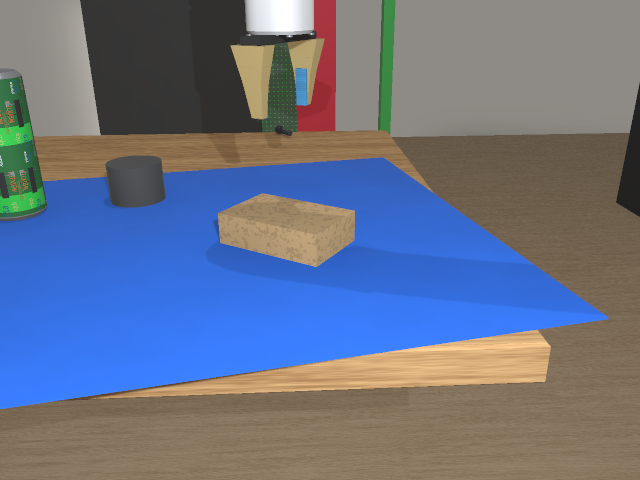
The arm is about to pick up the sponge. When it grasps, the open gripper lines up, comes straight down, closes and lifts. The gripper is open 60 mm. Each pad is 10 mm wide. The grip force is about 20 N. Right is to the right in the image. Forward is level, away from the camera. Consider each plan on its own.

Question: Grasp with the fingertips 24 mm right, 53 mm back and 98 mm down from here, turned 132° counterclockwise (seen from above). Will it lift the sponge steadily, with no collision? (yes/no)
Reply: no

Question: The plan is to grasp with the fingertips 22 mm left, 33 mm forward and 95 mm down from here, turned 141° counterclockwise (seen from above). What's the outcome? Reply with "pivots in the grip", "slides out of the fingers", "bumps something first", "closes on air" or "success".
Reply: slides out of the fingers
